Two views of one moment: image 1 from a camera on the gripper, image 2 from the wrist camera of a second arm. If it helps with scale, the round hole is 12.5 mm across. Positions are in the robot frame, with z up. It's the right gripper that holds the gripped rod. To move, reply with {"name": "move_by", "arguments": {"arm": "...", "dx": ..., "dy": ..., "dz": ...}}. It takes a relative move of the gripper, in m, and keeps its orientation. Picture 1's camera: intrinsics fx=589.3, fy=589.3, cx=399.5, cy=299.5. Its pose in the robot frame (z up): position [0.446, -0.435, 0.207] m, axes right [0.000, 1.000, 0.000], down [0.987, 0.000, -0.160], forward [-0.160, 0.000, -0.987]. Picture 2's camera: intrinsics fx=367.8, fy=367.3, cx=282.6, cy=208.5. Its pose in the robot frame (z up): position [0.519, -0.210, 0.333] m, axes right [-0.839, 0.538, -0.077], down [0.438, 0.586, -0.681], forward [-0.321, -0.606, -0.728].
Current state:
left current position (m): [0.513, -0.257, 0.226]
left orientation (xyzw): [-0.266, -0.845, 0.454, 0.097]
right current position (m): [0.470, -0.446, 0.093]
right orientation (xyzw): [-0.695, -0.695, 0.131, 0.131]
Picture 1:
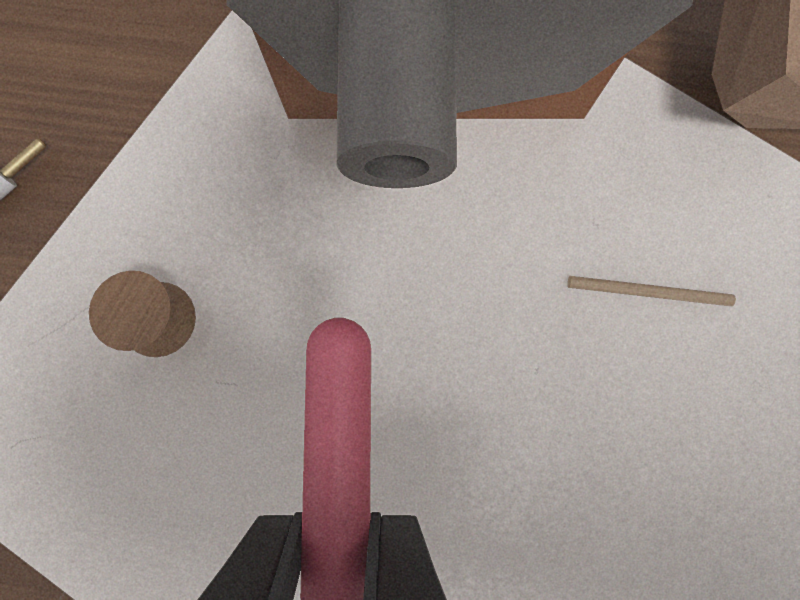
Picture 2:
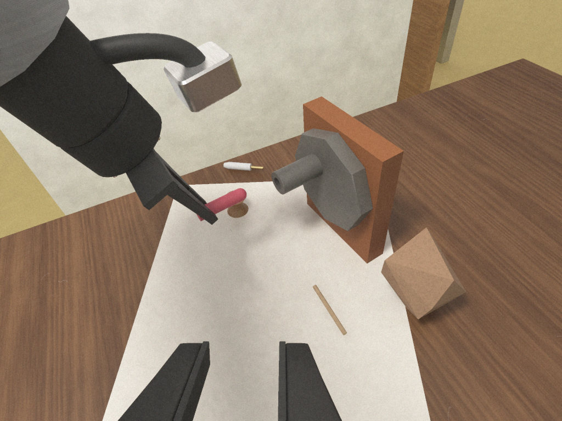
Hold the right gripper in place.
{"name": "move_by", "arguments": {"arm": "right", "dx": 0.000, "dy": 0.000, "dz": 0.000}}
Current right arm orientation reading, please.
[-0.695, -0.695, 0.131, 0.131]
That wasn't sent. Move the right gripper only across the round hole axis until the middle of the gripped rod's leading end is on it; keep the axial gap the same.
{"name": "move_by", "arguments": {"arm": "right", "dx": 0.000, "dy": 0.011, "dz": 0.002}}
